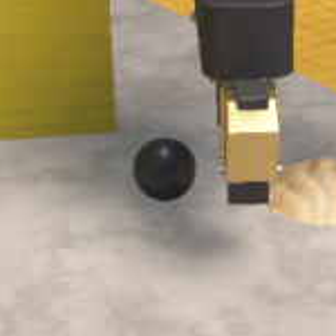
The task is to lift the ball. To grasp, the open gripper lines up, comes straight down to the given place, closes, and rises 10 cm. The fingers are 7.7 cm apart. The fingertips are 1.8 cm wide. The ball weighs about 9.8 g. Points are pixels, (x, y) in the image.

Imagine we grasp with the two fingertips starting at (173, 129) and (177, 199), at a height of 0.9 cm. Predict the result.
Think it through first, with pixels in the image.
Way in: clear.
The fingers overlap it by 2.3 cm from their tips.
Width at the pads: 3.0 cm
Once gripped, the pads press on it head-on.
Weight: about 9.8 g
Center of mass: (164, 169), 0.6 cm horizontally from the middle of where it's gripped
The pads can hold that.
Answer: It's held firmly, and lifts cleanly.
